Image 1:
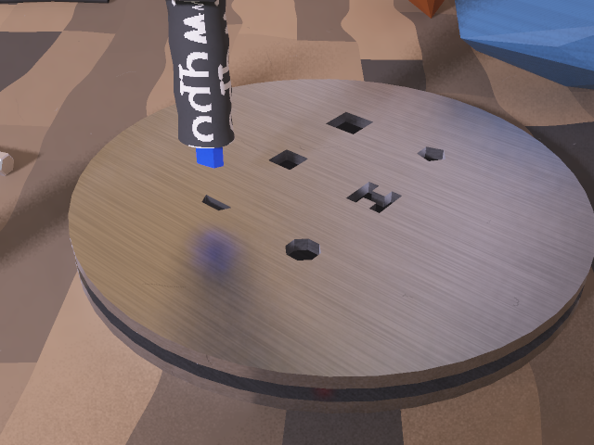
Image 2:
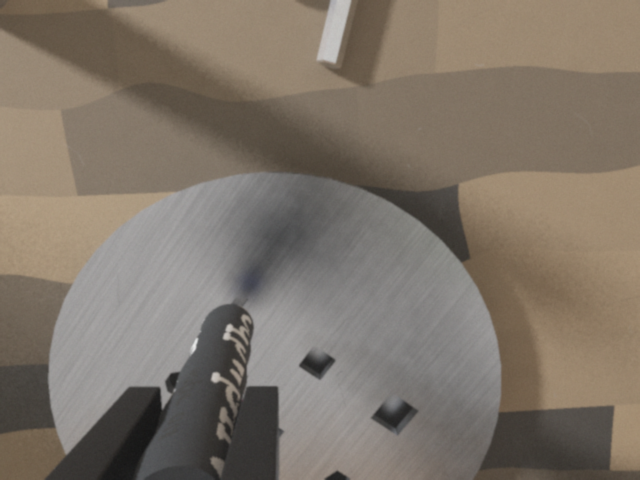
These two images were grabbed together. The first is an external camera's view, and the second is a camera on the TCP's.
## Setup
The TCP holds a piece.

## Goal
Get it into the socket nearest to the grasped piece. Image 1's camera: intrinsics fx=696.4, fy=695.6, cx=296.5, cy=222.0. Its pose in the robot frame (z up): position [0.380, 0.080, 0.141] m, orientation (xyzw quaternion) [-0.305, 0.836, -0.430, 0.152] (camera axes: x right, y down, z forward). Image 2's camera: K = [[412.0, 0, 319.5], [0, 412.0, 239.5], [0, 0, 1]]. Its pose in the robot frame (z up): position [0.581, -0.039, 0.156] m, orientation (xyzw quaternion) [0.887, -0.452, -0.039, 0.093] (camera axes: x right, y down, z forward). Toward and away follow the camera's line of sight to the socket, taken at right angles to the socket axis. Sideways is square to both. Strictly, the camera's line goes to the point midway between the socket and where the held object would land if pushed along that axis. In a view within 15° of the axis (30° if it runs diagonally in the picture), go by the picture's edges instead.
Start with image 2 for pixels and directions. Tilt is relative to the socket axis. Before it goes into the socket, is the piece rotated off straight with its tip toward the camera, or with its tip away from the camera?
It's rotated with its tip away from the camera.
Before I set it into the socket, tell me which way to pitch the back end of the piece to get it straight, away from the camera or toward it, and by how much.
Away from the camera by 3°
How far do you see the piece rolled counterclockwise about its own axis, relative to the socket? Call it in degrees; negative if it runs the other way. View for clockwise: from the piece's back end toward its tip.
7
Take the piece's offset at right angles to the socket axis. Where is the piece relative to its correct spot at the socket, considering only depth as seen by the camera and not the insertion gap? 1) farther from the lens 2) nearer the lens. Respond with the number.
2
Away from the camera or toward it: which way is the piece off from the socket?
toward
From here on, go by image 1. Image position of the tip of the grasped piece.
x=208, y=164
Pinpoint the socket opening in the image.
x=214, y=203
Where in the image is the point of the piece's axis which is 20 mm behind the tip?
x=203, y=104
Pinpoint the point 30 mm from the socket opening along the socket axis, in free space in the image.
x=208, y=121
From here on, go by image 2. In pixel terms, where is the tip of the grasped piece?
x=230, y=320
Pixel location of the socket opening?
x=234, y=308
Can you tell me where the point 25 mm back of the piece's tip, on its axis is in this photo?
x=220, y=354
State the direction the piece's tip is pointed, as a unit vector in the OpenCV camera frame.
[-0.11, -0.18, 0.98]
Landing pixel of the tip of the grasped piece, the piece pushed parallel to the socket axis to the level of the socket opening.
x=237, y=305
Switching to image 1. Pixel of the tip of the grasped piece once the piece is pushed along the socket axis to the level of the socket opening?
x=211, y=201
